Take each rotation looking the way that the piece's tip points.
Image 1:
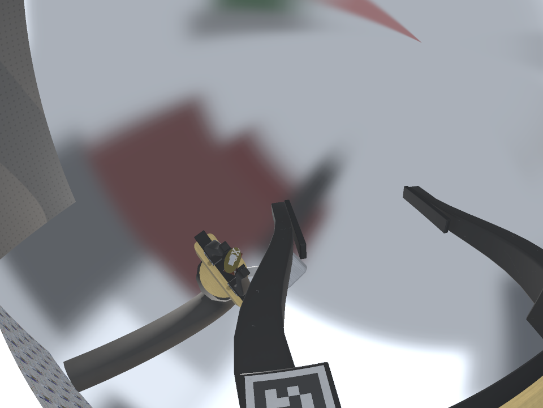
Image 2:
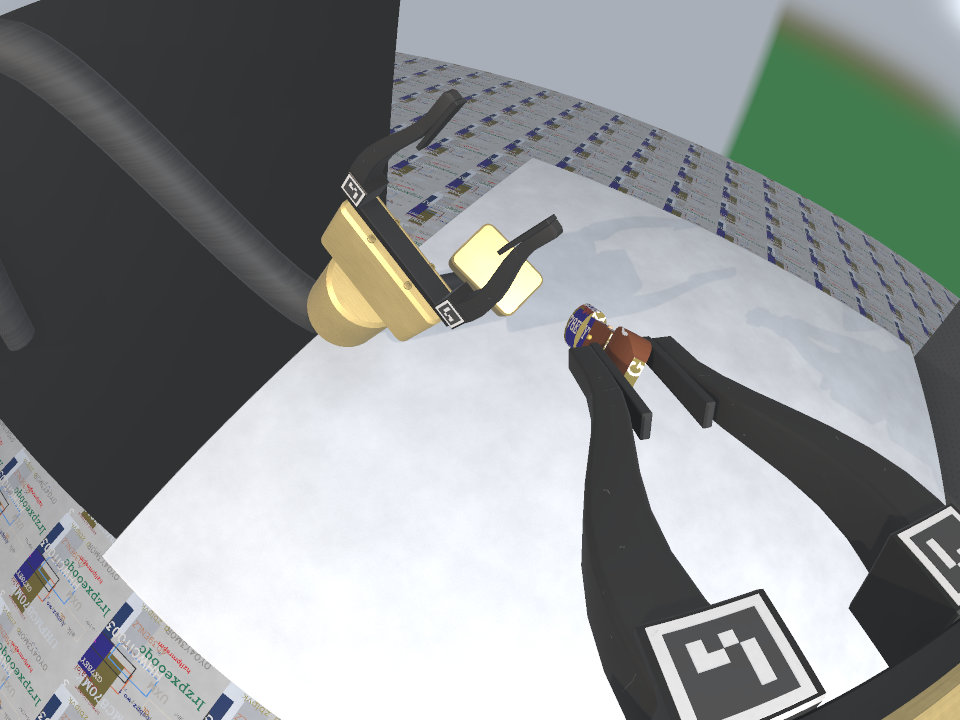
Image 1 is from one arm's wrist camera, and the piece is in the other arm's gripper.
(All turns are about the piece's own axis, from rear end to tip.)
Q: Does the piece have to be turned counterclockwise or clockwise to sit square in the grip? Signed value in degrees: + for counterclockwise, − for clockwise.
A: 31
